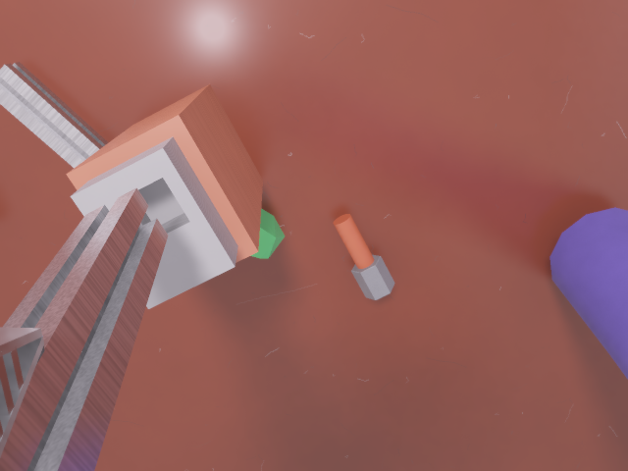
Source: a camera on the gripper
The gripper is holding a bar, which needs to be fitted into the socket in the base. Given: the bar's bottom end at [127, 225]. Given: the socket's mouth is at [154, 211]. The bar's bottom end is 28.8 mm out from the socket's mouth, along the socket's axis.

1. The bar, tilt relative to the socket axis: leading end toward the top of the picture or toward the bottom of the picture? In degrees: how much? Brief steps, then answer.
Leading end at [127, 225]
50 mm back along its center line: [93, 291]
If it were straight, that would be at [82, 288]
The difference has a component of 3.8 px toward the bottom of the picture
At about 3.43 px/mm, that's 3.8 / 3.43 = 1.1 mm
Its tail end leans asin(1.1 / 50) = 1° that way, so its leading end points toward the top of the picture
So: 1 degree up
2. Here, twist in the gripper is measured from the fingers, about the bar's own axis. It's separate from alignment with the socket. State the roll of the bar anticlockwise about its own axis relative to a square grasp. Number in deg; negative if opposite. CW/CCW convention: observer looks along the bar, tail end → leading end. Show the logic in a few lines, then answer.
Across its leading end, its midline runs from [111, 201] to [143, 248]
Square in the fingers, that would run from [125, 197] to [129, 251]
So it's rolled about 29° anticlockwise
So: 29
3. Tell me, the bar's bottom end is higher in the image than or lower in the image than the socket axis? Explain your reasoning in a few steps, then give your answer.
Leading end at [127, 225], socket at [154, 211]
Gap along the axis ≈ 28.8 mm
Pushed straight in, it lands at [145, 200]
Its miss has a component of 11.1 px toward the top of the picture
Scale that way ≈ 2.41 px/mm
Offset = 11.1 / 2.41 = 4.6 mm
So: Higher
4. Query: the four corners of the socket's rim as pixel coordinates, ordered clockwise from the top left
[117, 200], [162, 177], [190, 221], [145, 244]
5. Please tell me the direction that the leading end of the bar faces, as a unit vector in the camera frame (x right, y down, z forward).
[-0.12, -0.37, 0.92]
